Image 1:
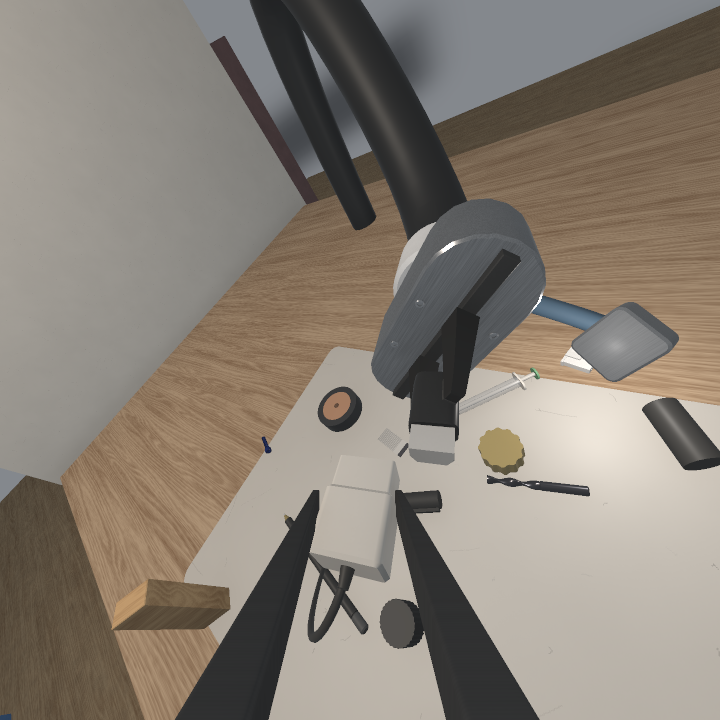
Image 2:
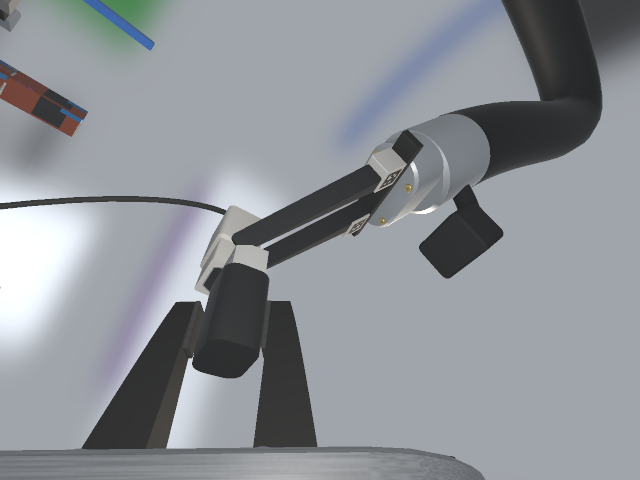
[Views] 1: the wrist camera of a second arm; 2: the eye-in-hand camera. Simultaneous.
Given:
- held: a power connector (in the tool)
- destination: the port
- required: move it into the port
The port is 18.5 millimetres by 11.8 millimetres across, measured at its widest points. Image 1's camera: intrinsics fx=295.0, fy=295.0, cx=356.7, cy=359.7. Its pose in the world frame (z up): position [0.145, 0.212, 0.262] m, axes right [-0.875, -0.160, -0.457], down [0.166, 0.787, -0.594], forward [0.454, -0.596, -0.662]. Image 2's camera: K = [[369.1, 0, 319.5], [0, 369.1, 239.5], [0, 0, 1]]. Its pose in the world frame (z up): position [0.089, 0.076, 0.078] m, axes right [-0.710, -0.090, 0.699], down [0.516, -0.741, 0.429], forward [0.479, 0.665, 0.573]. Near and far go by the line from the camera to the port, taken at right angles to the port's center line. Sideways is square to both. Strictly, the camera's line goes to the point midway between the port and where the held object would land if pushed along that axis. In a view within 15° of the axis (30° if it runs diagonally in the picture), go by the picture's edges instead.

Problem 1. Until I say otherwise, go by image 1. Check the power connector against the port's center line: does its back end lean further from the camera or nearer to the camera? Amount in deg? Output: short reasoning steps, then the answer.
Tip at [431, 457]
30 mm back along its center line: [435, 400]
If it were straight, that would be at [435, 402]
The difference has a component of 2.5 px nearer to the camera
At about 1.35 px/mm, that's 2.5 / 1.35 = 1.9 mm
Its back end leans asin(1.9 / 30) = 4° that way, so its tip points further from the camera
So: 4° nearer

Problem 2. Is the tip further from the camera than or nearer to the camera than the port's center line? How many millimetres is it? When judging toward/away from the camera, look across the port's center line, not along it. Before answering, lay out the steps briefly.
Image 1: tip at [431, 457], port at [370, 468]
Image 2: tip at [244, 260], port at [221, 282]
Let g be the gap along the axis, d the offset away from image 1's camera, and s the offset to the right in image 1
s ≈ 24.4 mm
In image 1 it looks 10.5 mm out along the axis: 0.89 g - 0.45 d + 0.05 s = 10.5
In image 2 it looks 5.6 mm across the axis (right is positive): -1.0 d - 0.01 s = 5.6
Solving: g = 7.5 mm, d = -5.8 mm
So: 5.8 mm nearer

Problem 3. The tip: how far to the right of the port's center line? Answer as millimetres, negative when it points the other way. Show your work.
Tip at [431, 457], port at [370, 468]
Gap along the axis ≈ 7.5 mm
Pushed straight in, it lands at [430, 474]
Its miss has a component of 60.0 px to the right
Scale that way ≈ 2.46 px/mm
Offset = 60.0 / 2.46 = 24.4 mm
So: +24.4
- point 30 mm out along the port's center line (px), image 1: [383, 413]
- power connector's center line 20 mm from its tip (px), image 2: [236, 302]
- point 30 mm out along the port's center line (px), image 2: [201, 341]
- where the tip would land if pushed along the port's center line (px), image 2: [248, 247]
